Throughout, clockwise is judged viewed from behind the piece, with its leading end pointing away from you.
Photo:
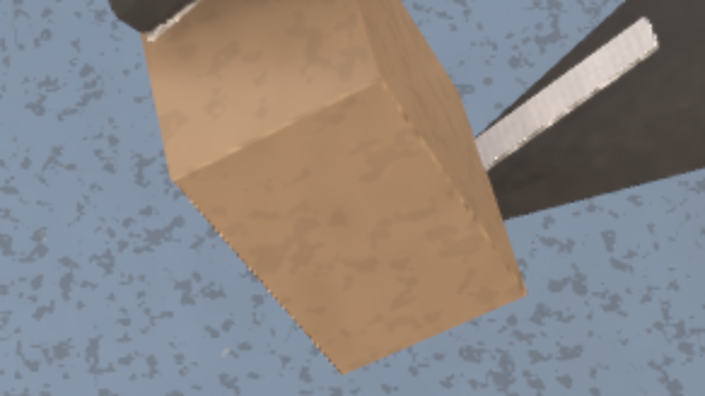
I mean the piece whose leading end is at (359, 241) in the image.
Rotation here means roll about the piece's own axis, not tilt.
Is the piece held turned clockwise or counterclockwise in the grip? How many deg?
16 degrees counterclockwise
